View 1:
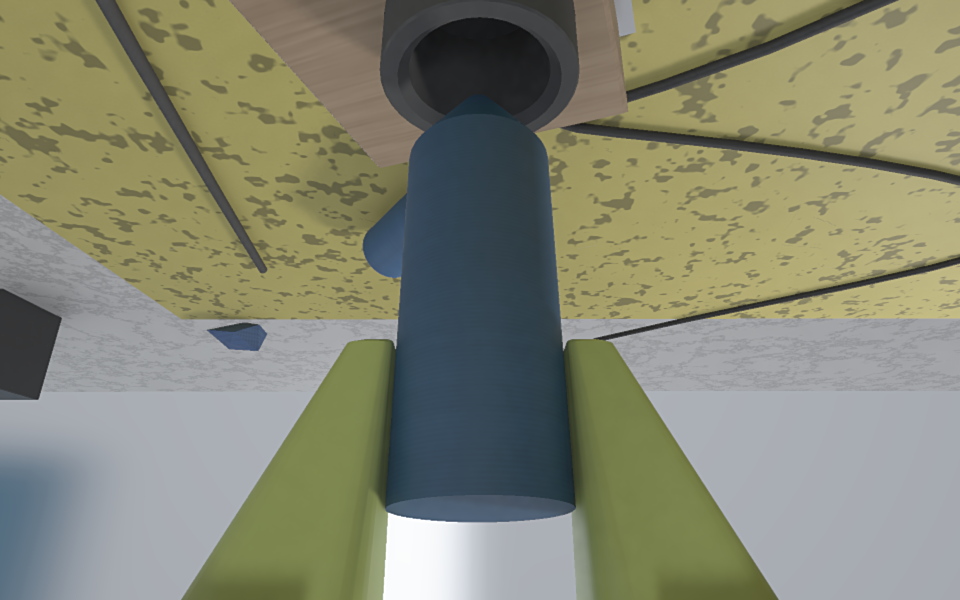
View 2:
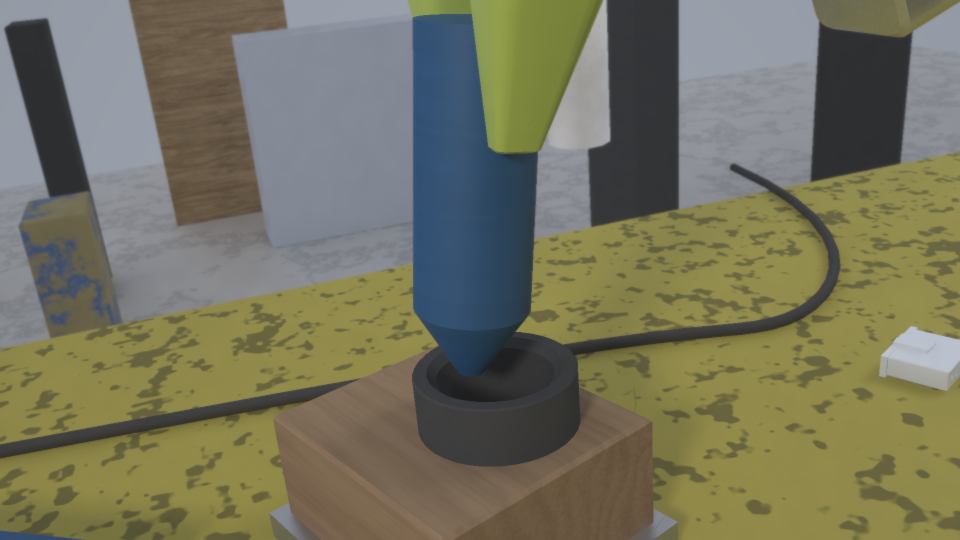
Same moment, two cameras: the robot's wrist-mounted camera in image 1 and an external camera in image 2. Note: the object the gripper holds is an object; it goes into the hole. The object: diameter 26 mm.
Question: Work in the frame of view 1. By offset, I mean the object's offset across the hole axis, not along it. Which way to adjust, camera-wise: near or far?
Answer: Near.
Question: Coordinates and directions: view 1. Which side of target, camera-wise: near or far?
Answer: Far.
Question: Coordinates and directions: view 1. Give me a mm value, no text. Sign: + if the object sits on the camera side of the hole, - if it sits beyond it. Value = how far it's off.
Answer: -5.7
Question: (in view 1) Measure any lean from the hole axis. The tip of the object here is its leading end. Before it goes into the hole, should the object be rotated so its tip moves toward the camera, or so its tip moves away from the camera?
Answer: It should be rotated so its tip moves toward the camera.
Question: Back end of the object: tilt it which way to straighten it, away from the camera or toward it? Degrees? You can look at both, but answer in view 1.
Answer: Away from the camera, 6°
